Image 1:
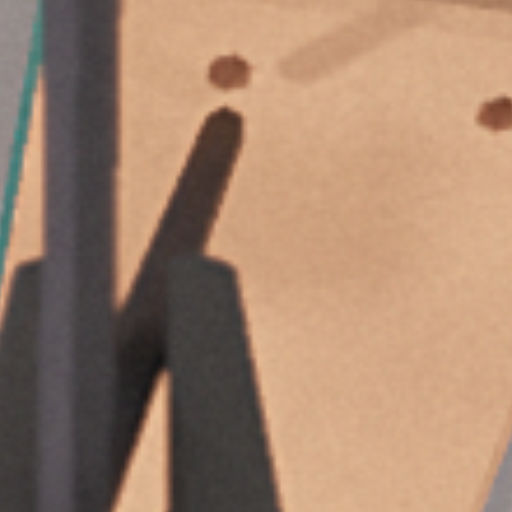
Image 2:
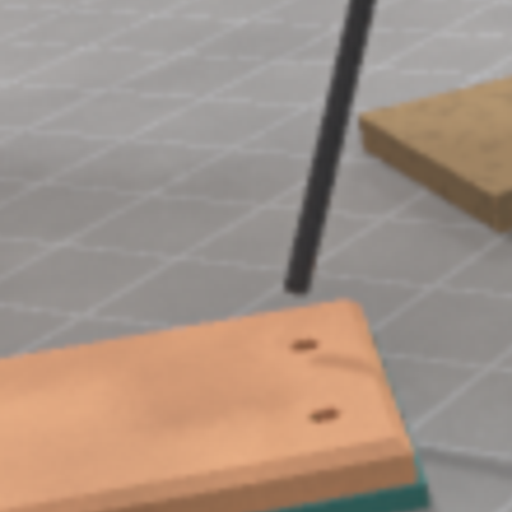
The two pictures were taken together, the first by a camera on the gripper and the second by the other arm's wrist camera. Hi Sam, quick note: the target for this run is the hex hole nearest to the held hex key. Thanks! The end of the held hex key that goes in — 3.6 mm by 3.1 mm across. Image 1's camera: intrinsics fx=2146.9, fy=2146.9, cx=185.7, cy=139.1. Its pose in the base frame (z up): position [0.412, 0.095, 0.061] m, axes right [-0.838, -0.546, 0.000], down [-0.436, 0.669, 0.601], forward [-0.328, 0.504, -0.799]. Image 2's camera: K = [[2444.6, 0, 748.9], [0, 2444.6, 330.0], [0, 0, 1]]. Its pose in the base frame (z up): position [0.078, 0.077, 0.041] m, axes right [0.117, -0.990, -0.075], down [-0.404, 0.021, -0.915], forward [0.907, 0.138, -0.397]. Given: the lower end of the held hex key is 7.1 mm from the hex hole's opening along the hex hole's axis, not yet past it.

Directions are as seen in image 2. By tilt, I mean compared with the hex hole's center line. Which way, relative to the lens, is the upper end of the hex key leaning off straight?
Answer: Away from the lens
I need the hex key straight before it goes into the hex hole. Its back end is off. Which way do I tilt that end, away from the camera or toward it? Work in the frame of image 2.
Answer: Toward the camera.
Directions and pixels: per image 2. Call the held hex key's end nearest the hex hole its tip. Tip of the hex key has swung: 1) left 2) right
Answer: 1
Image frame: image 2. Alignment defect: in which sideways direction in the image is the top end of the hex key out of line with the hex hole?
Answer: Right
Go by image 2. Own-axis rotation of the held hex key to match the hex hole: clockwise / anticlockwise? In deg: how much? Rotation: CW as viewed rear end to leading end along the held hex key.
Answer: Can't tell exactly from this view: somewhere between 22° clockwise and 8° anticlockwise. A closer look or another angle would help.
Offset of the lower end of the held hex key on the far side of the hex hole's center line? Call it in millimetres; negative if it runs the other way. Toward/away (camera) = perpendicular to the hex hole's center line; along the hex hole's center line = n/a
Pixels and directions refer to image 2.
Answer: 1
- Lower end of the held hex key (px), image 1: [225, 126]
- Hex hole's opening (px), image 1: [230, 74]
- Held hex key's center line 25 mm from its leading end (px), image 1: [193, 208]
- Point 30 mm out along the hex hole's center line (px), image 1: [237, 324]
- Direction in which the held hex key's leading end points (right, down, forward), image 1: [0.10, -0.23, 0.97]
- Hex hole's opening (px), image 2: [304, 345]
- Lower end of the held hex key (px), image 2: [295, 293]
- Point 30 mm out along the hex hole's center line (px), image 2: [268, 123]
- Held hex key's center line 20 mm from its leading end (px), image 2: [330, 140]
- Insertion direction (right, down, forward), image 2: [0.07, 0.91, 0.40]
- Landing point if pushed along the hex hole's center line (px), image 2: [303, 343]
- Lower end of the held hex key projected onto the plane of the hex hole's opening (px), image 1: [224, 73]
